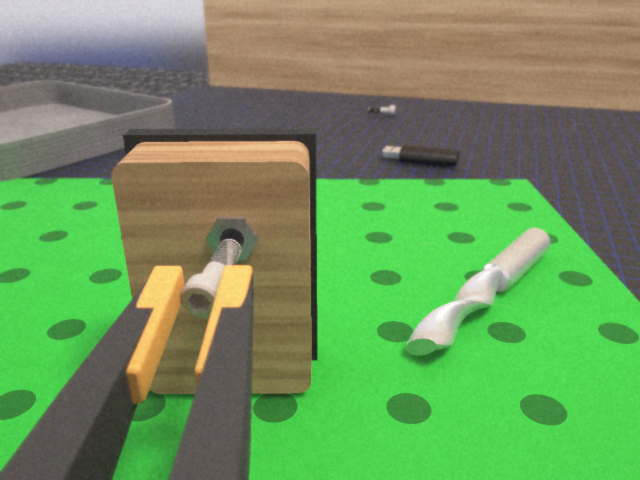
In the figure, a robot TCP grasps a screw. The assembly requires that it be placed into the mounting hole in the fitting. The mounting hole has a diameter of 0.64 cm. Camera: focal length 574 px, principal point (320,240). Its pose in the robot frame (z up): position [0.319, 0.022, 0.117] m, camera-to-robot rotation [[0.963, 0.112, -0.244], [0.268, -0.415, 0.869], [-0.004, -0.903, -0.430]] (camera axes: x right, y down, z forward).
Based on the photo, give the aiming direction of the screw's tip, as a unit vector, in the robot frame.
[-0.10, 0.99, 0.09]

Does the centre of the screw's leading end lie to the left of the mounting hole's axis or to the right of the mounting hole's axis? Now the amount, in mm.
0.4 mm right

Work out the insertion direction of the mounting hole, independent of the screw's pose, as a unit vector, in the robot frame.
[-0.27, 0.96, 0.00]

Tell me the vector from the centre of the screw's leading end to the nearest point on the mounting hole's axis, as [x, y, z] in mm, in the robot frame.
[-0.1, 0.0, 1.0]

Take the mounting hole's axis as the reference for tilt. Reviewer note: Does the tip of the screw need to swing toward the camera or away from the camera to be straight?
The tip needs to swing 8° away from the camera.

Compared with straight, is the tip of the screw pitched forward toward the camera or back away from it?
The tip is pitched forward toward the camera.

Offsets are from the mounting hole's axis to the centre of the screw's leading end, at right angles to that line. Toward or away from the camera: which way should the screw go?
Toward the camera

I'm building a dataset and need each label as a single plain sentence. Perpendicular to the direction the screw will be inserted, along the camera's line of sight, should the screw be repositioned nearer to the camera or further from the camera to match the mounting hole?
It should be repositioned nearer to the camera.

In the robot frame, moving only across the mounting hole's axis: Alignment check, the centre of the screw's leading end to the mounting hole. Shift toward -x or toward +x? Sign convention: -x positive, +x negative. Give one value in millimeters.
0.1

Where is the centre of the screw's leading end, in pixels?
(230,248)

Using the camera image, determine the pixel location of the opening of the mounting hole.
(231,239)

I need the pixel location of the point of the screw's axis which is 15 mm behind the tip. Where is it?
(211,281)

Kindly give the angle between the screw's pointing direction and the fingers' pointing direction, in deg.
11

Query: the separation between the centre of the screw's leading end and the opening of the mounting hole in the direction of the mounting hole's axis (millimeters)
3.0

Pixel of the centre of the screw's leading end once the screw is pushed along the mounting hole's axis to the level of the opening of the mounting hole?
(232,243)
